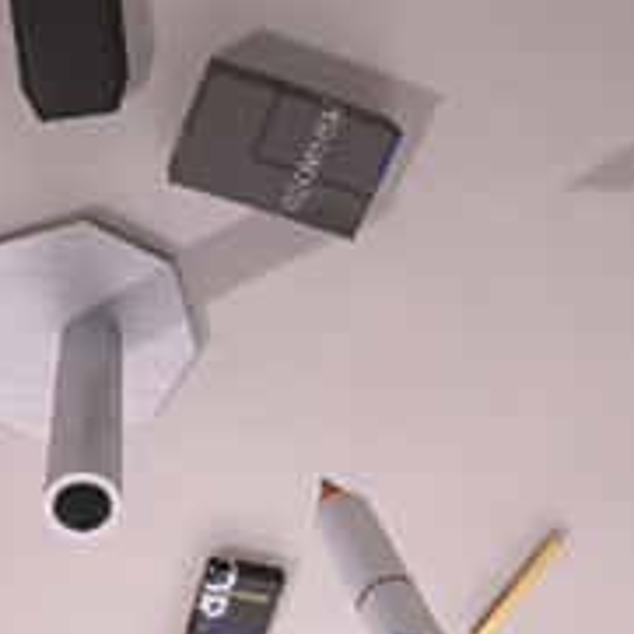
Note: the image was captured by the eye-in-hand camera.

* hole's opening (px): (82, 506)
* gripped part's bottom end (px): (323, 481)
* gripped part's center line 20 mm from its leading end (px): (362, 553)
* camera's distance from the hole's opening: 18.8 cm
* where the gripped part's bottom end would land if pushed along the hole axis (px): (323, 480)

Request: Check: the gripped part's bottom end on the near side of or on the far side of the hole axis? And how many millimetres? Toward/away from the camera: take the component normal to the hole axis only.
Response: 0 mm

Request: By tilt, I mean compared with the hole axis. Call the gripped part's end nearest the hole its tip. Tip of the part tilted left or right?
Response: Left

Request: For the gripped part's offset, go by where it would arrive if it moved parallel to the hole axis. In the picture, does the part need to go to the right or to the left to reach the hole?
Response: It needs to go to the left.

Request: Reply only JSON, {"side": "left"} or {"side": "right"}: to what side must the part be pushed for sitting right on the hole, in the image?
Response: {"side": "left"}
